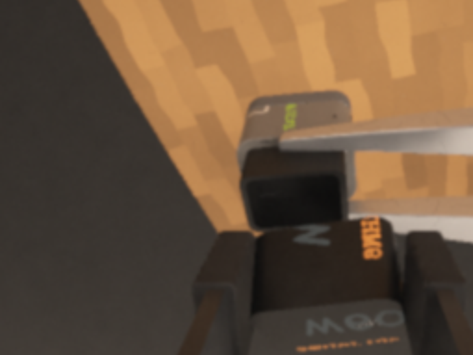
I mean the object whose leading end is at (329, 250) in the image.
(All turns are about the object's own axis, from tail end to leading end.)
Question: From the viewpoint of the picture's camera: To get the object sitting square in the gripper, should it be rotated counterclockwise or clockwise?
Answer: Clockwise
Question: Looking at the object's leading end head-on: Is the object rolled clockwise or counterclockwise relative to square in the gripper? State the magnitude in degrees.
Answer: Clockwise, 13°
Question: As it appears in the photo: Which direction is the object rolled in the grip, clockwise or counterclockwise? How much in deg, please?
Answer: Counterclockwise, 13°
